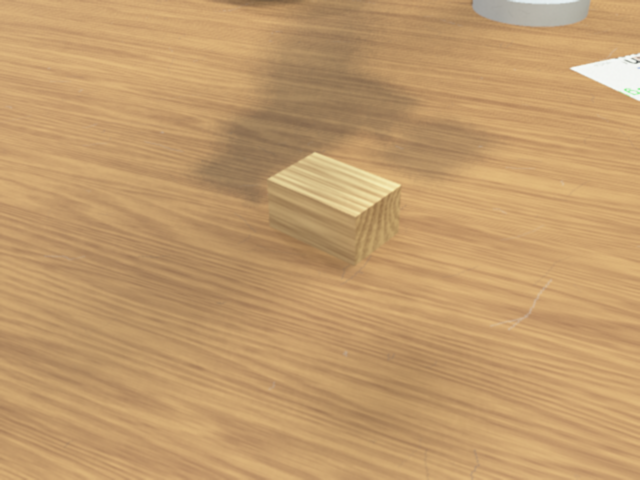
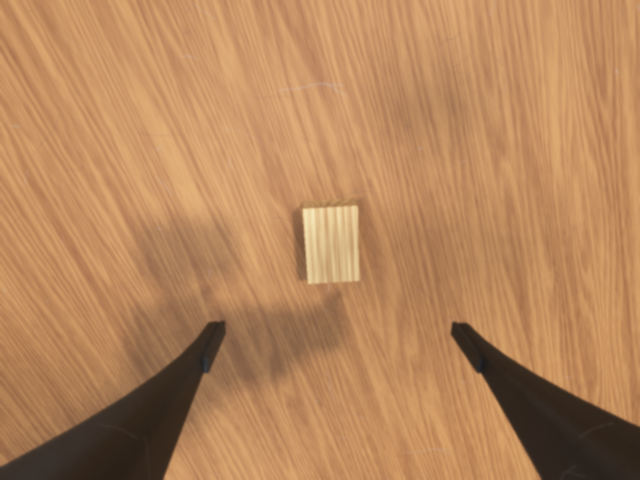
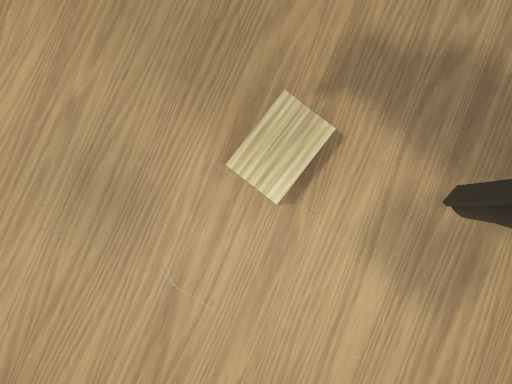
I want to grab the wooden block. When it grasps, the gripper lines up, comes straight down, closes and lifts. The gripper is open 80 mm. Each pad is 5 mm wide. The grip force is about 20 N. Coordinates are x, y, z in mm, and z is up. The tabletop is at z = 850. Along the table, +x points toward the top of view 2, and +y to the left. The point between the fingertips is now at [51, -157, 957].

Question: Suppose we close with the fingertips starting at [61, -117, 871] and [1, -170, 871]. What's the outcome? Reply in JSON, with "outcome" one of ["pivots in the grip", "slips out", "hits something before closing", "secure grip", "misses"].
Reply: {"outcome": "slips out"}
